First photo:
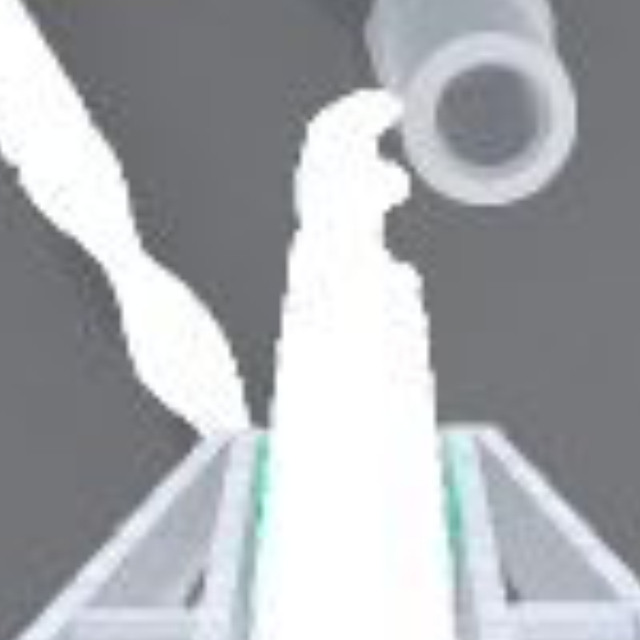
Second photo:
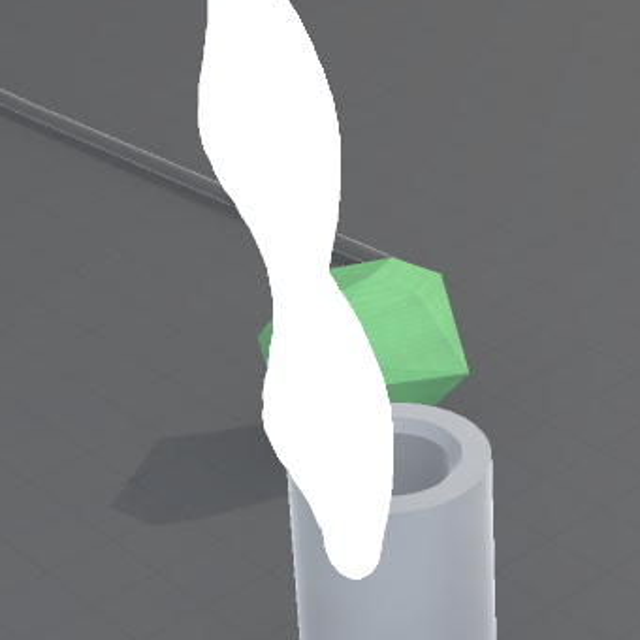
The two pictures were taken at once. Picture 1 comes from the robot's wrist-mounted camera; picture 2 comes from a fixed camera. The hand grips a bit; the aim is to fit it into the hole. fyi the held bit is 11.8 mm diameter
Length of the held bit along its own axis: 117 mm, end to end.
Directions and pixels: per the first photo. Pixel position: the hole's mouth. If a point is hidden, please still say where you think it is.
(489, 119)

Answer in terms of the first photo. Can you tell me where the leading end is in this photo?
(353, 120)

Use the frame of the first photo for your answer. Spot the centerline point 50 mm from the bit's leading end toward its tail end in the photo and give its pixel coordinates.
(353, 262)

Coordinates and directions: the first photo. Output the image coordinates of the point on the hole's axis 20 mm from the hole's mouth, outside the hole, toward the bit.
(511, 186)

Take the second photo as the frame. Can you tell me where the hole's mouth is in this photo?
(388, 455)

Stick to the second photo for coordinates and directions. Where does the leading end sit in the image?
(352, 542)

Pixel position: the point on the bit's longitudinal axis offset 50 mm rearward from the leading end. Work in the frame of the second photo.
(256, 63)

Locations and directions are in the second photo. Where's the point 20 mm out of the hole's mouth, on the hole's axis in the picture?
(380, 282)

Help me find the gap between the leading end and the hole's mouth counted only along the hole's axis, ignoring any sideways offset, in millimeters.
0.4 mm

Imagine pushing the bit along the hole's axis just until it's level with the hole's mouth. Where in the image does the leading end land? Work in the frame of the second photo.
(352, 545)

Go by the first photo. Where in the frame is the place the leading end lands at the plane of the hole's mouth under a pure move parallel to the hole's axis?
(353, 118)

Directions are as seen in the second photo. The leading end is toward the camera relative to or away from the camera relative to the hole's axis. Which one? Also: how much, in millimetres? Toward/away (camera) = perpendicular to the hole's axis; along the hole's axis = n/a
toward, 15.7 mm

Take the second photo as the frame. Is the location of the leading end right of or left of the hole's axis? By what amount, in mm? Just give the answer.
left, 4.1 mm

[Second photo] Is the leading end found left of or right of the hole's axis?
left

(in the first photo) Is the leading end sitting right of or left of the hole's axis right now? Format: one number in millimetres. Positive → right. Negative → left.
-15.7

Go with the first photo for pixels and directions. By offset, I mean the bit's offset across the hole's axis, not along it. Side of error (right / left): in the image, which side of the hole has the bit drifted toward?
Left
